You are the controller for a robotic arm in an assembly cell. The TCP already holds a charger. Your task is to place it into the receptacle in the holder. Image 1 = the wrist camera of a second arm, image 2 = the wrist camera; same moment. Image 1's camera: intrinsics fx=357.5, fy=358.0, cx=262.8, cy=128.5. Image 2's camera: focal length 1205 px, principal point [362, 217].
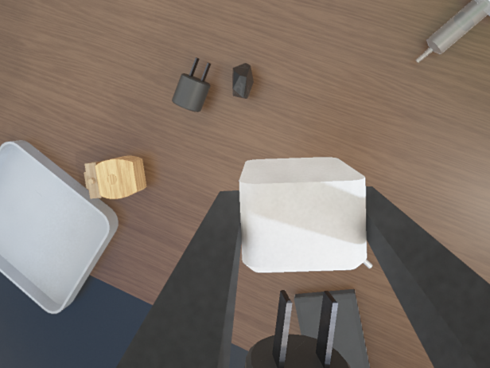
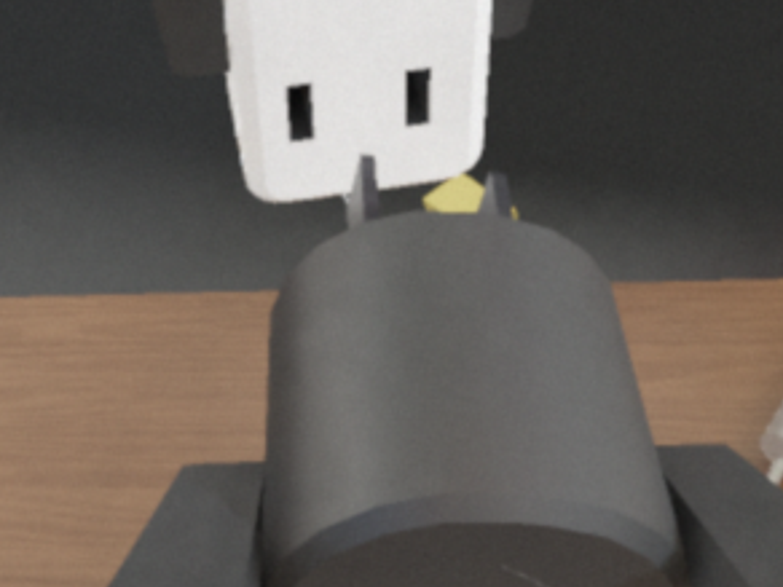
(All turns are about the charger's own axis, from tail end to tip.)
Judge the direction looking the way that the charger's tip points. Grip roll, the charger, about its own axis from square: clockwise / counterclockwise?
Clockwise

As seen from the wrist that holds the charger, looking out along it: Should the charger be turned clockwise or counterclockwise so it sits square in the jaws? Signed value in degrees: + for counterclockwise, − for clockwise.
13
